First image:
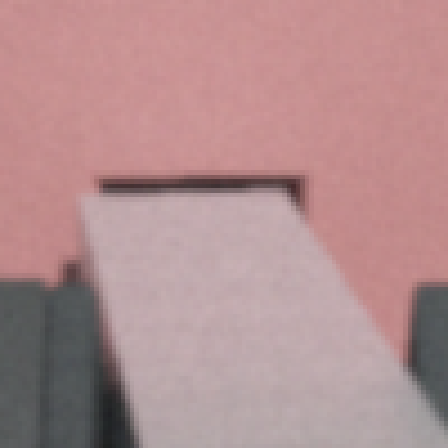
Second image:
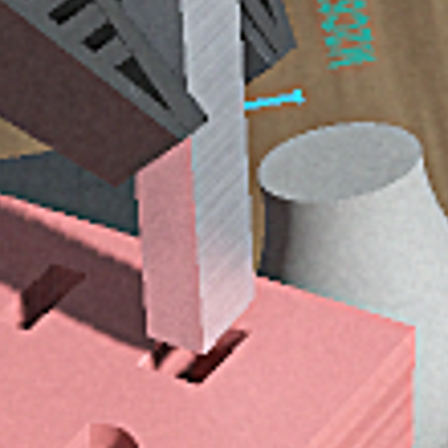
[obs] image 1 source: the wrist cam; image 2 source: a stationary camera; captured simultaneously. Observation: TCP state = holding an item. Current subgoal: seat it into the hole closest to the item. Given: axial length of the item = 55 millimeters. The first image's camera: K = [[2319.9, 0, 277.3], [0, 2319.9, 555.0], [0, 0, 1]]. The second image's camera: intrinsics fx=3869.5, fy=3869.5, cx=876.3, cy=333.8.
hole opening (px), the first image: (201, 247)
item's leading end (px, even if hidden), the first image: (181, 254)
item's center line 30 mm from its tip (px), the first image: (250, 421)
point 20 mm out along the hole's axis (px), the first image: (214, 343)
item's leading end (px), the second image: (202, 321)
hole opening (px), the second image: (195, 346)
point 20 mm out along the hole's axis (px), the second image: (193, 188)
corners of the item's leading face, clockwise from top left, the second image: (201, 289), (247, 303), (202, 354), (156, 339)
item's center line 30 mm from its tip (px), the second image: (187, 88)
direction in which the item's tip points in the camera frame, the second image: [-0.06, 0.77, 0.63]
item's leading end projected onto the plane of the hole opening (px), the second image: (202, 341)
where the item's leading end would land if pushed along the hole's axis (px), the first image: (180, 244)
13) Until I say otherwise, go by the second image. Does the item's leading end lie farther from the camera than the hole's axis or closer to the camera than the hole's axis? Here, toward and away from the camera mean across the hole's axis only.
farther
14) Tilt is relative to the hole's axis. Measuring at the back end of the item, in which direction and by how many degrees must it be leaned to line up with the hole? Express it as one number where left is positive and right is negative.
-2°
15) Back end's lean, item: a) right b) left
b
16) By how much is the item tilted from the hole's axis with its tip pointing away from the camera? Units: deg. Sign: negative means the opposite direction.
3
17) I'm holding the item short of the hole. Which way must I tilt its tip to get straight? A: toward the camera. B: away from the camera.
A
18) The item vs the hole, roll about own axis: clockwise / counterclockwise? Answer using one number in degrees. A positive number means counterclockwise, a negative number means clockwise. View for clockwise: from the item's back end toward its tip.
0
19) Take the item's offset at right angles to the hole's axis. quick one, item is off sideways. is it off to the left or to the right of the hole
to the right
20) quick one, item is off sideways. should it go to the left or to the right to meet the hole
to the left
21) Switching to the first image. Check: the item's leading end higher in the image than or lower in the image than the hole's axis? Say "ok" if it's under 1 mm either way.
ok
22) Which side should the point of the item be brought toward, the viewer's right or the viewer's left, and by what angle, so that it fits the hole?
The viewer's right, 4°
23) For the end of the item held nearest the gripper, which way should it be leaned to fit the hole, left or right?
left
